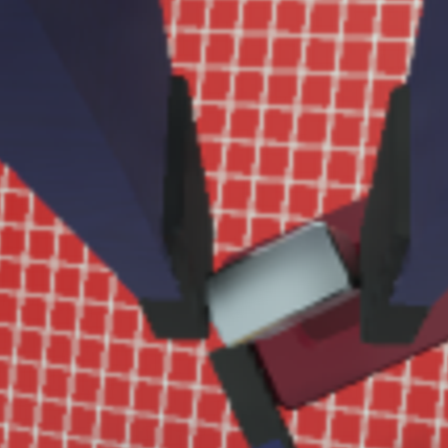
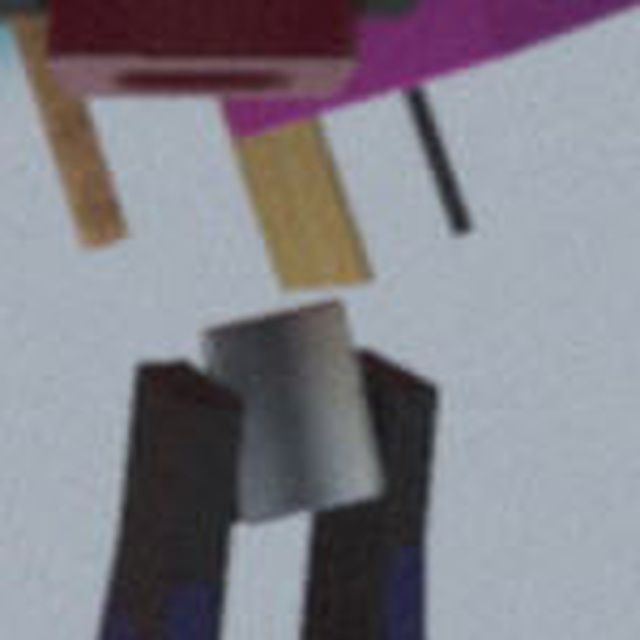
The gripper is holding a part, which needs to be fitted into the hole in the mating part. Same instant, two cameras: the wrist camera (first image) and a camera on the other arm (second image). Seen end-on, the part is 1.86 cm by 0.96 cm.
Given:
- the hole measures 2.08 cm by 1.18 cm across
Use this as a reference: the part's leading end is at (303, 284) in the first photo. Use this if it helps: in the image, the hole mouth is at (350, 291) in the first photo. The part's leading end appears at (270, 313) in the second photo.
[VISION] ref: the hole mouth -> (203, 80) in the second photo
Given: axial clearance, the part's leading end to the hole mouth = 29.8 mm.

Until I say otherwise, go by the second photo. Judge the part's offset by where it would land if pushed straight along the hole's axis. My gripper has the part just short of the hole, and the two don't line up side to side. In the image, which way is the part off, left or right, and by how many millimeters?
Right, 8.6 mm

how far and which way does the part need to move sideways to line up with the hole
8.6 mm left

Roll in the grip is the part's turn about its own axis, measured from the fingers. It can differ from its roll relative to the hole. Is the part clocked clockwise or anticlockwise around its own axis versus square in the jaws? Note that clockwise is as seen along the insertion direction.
anticlockwise

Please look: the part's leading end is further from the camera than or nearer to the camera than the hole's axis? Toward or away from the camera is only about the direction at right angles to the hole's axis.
further

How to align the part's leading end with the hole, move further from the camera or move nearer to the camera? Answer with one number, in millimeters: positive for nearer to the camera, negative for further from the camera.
2.8
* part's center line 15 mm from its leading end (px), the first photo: (285, 284)
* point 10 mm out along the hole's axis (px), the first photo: (354, 287)
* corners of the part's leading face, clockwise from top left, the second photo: (204, 325), (333, 297), (339, 299), (202, 330)
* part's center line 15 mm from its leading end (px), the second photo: (294, 435)
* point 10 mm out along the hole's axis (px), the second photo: (203, 156)
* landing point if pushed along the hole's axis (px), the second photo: (267, 84)
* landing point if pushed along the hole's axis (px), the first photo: (300, 298)

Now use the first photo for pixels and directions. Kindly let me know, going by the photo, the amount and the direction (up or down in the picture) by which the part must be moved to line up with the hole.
Up, 1.2 mm
